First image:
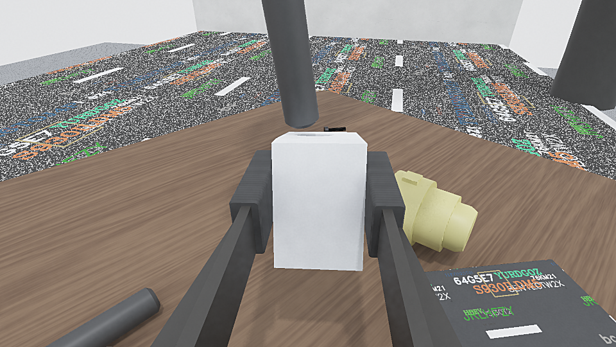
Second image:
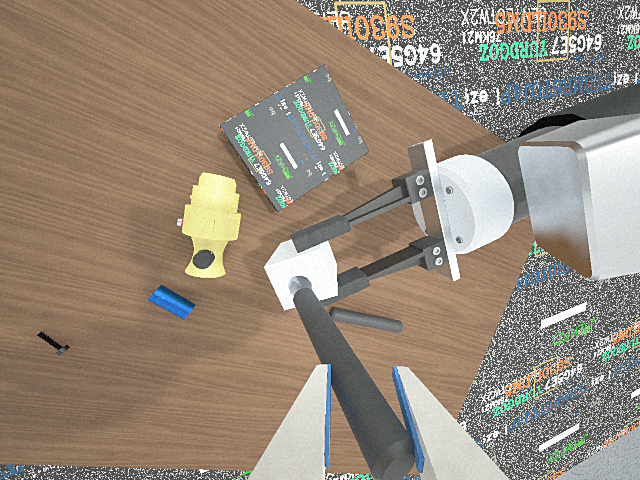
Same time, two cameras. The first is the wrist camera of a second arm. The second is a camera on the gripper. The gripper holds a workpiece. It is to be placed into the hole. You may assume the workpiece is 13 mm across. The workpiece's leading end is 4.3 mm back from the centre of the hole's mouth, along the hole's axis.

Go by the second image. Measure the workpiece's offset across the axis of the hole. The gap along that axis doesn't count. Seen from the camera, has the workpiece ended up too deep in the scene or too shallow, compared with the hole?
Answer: Too deep
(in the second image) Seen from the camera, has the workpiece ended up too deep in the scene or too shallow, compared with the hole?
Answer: Too deep
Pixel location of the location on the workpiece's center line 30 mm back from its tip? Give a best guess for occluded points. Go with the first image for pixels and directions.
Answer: (289, 39)
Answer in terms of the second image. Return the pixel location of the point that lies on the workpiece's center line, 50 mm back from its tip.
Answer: (339, 360)
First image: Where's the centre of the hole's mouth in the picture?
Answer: (314, 134)
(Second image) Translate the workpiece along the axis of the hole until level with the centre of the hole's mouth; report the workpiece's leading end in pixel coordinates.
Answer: (304, 292)
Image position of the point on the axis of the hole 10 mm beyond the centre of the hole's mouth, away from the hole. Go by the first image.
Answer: (314, 107)
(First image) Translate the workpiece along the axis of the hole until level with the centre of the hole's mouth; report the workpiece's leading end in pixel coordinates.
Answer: (302, 134)
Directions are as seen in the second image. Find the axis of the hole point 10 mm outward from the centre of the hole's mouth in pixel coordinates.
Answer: (297, 296)
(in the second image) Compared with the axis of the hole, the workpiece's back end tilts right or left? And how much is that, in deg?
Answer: right, 22°
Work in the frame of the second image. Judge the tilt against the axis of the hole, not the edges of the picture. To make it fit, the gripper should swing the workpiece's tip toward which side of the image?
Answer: Right
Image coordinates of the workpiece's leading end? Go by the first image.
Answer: (302, 123)
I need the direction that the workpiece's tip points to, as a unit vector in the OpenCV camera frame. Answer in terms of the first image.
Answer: [0.14, 0.83, 0.54]
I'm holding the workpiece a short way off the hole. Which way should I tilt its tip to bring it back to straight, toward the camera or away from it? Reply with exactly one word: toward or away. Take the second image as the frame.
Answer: toward
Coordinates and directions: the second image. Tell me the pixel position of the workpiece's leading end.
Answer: (303, 296)
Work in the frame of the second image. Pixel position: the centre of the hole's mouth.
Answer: (299, 286)
